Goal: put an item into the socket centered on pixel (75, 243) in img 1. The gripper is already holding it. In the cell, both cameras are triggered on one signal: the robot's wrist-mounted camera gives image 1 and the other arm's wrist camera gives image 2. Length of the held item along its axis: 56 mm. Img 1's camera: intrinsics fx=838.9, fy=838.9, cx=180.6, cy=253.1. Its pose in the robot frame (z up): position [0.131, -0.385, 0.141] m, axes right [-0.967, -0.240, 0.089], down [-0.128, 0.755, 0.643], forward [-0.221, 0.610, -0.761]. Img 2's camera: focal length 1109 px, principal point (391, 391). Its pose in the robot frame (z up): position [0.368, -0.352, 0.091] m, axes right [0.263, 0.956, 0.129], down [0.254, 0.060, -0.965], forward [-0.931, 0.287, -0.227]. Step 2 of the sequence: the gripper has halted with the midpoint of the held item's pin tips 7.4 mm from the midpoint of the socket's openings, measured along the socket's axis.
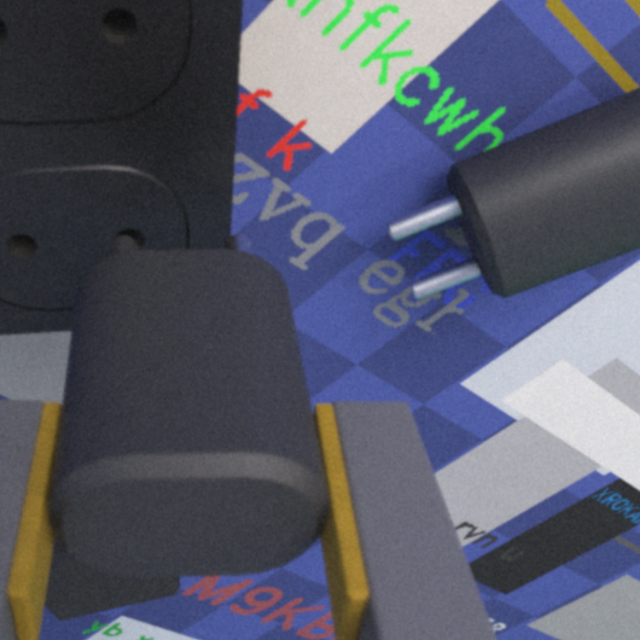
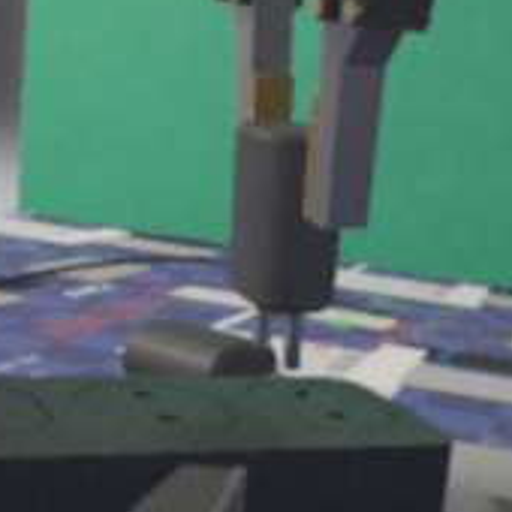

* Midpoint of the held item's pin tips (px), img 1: (180, 243)
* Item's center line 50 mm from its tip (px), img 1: (188, 484)
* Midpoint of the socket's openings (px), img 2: (320, 404)
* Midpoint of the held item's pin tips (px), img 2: (275, 357)
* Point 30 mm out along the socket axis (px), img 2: (334, 281)
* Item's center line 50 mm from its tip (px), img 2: (289, 155)
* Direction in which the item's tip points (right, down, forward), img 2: [-0.10, 0.94, 0.32]
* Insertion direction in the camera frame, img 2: [-0.13, 0.97, 0.23]
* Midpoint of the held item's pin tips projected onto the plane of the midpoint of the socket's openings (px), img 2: (272, 385)
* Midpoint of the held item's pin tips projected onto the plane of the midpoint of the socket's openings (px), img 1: (176, 216)
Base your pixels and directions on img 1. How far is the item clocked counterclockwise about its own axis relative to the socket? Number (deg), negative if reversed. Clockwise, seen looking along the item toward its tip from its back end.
0.1
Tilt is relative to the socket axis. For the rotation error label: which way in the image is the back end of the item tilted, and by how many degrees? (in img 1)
Left, 3.9°
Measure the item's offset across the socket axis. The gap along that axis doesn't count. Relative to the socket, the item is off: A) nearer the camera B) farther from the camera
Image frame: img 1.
A
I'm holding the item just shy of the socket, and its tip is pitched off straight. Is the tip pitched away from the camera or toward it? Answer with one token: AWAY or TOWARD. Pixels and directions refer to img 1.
AWAY
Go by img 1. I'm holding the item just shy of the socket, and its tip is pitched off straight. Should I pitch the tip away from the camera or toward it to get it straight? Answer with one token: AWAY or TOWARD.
TOWARD
